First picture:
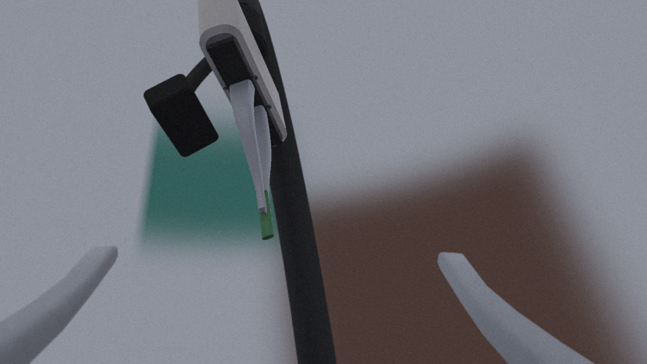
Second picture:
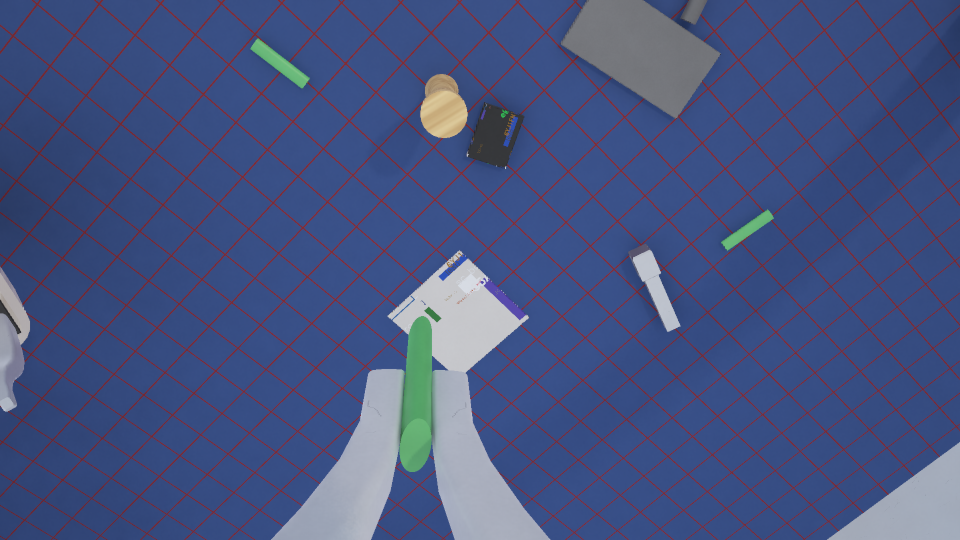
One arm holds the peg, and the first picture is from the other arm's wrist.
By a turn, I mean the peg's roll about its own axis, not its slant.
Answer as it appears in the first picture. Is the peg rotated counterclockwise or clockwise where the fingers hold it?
counterclockwise
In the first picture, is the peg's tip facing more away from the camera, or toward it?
toward
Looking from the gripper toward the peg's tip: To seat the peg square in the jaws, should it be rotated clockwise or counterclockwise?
counterclockwise
